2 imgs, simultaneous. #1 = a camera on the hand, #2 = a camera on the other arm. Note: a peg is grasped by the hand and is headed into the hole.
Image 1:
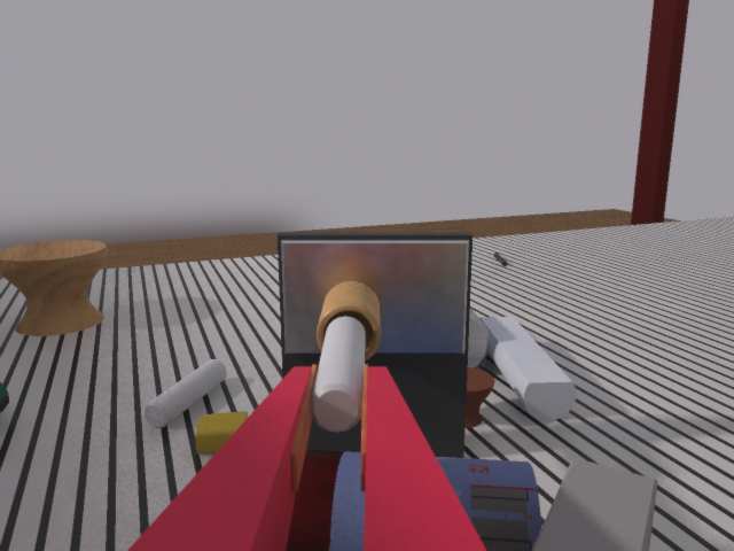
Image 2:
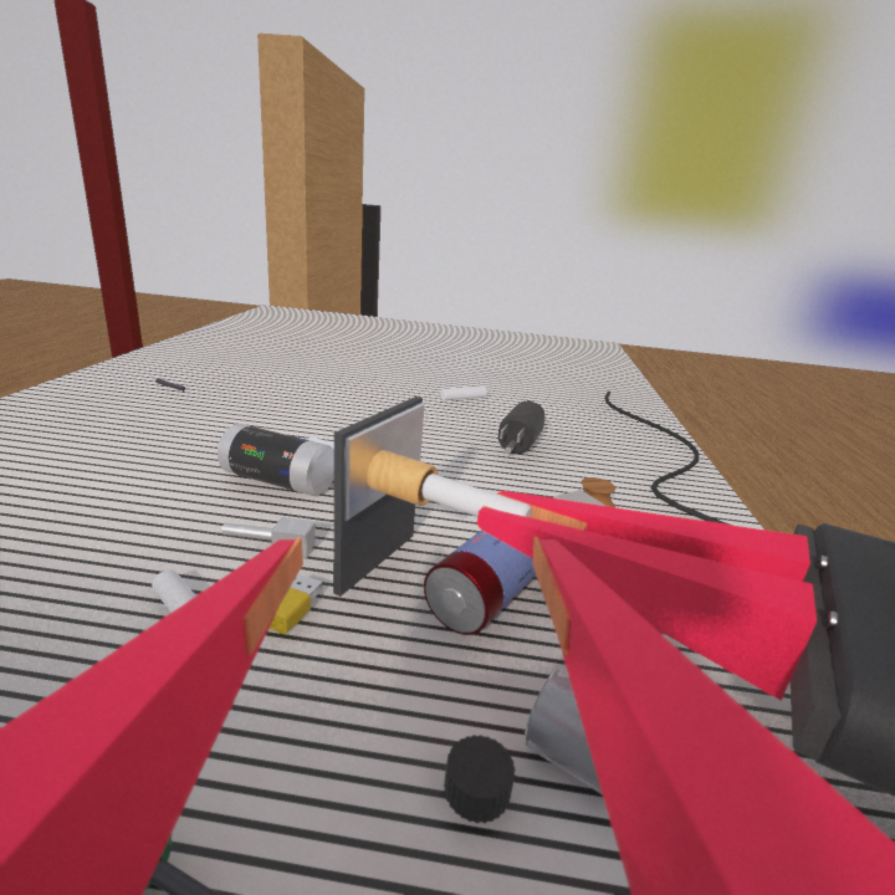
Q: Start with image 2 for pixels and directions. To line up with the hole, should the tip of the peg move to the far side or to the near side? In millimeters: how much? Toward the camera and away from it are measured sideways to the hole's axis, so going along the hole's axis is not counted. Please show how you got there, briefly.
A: Image 2: tip at (427, 485), hole at (428, 486)
Image 1: tip at (345, 333), hole at (348, 335)
Let g be the gap along the axis, d the offset away from image 2's camera, and s the offset downward in image 2
s ≈ -0.2 mm
In image 2 it looks -0.3 mm out along the axis: 0.9 g + 0.43 d = -0.3
In image 1 it looks -0.8 mm across the axis (right is positive): 0.91 d - 0.41 s = -0.8
Solving: g = 0.1 mm, d = -1.0 mm
So: 1.0 mm to the far side
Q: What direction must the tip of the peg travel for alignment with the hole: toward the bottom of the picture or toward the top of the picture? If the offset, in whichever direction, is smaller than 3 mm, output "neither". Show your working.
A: Tip at (427, 485), hole at (428, 486)
Gap along the axis ≈ 0.2 mm
Pushed straight in, it lands at (427, 485)
Its miss has a component of 0.4 px toward the top of the picture
Scale that way ≈ 2.33 px/mm
Offset = 0.4 / 2.33 = 0.2 mm
So: neither
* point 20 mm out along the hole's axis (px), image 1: (345, 363)
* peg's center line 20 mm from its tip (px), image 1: (342, 361)
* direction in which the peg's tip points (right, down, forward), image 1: [0.00, -0.24, 0.97]
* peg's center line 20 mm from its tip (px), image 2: (469, 499)
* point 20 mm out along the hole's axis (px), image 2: (469, 500)
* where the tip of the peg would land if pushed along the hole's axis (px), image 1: (345, 333)
